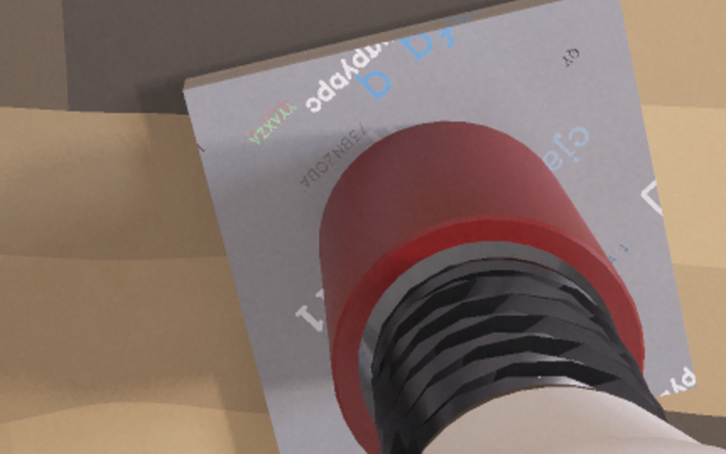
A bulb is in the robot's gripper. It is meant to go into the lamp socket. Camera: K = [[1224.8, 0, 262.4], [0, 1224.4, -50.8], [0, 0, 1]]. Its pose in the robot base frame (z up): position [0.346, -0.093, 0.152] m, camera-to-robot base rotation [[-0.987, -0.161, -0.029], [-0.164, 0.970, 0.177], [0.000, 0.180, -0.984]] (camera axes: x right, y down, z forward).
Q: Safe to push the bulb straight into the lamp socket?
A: Yes. It's lined up and straight, so push it straight in.

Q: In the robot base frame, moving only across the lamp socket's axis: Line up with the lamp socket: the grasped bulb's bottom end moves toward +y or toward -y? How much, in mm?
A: 0 mm

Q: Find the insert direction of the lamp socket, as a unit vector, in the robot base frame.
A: [0.00, 0.00, -1.00]

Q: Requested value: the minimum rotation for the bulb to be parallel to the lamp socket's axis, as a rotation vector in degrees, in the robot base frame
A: [0, 0, 0]

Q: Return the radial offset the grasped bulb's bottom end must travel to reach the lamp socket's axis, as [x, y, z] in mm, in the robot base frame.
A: [0.3, 0.2, 0.0]
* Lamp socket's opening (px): (488, 364)
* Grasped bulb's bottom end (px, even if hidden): (493, 368)
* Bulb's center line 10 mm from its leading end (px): (513, 423)
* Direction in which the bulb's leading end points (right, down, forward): [0.00, -0.18, 0.98]
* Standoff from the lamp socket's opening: 1 mm
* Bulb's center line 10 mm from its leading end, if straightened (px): (513, 423)
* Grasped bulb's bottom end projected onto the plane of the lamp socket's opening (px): (491, 363)
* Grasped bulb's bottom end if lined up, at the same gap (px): (490, 369)
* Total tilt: 0.0°
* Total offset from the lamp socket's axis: 0 mm
